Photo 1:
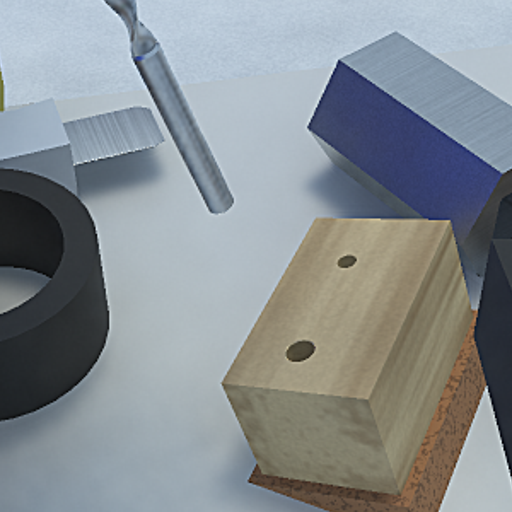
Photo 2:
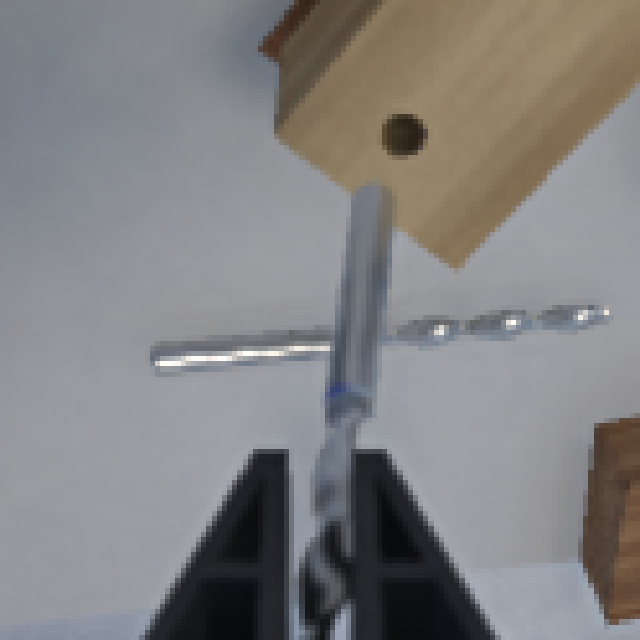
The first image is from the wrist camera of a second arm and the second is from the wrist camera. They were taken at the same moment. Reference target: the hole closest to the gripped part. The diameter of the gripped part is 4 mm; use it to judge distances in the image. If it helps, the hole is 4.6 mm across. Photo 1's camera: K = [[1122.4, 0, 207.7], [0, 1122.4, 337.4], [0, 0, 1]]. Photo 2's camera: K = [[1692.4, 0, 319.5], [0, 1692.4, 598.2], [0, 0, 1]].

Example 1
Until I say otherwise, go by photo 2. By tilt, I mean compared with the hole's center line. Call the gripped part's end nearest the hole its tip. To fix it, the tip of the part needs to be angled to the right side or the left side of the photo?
It needs to be angled to the left side.

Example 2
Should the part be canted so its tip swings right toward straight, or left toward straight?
Left

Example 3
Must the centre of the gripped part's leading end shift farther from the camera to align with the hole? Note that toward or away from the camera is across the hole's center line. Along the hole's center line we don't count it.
yes

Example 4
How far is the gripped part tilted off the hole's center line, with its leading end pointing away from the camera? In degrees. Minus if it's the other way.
-5

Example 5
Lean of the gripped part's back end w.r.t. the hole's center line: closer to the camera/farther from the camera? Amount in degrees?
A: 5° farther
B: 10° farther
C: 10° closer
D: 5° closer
A

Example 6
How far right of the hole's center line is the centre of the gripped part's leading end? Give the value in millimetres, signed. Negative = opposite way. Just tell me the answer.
-2.6
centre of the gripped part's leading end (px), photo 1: (222, 206)
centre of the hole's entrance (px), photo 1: (299, 350)
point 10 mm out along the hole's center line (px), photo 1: (281, 302)
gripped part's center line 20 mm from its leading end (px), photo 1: (168, 97)
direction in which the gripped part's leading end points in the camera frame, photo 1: [0.36, 0.64, 0.68]
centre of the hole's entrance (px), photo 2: (403, 135)
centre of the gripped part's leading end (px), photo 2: (374, 200)
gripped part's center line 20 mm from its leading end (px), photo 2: (357, 342)
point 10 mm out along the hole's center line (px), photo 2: (404, 182)
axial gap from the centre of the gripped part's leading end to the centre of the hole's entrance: 25.5 mm
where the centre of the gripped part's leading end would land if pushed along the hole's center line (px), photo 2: (376, 75)
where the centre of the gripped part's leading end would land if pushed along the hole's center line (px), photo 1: (272, 333)
